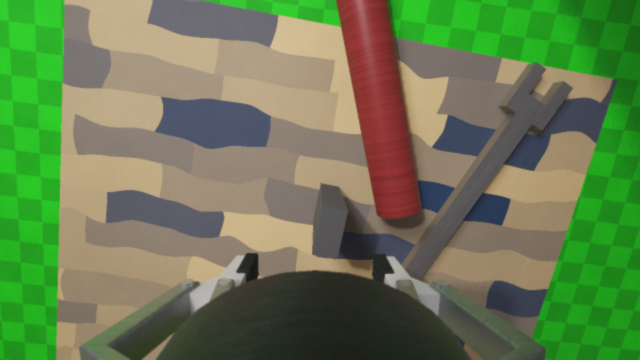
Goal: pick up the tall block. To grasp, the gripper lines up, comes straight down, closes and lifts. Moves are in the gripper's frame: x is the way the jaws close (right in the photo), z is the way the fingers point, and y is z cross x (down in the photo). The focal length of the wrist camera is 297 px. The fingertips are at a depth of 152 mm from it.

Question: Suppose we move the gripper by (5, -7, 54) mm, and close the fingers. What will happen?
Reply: It's held firmly, and lifts cleanly.

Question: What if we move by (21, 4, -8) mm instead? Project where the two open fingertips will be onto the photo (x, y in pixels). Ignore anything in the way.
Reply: (298, 279) and (417, 280)

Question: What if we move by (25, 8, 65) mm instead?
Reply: (310, 234) and (389, 235)

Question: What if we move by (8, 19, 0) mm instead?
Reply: (275, 299) and (386, 299)

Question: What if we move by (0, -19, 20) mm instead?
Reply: (264, 217) and (367, 218)

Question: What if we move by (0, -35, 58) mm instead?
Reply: (273, 177) and (358, 177)

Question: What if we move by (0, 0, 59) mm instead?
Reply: (274, 226) and (357, 226)

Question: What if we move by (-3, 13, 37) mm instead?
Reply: (266, 257) and (356, 258)

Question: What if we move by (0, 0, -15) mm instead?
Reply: (252, 279) and (378, 279)
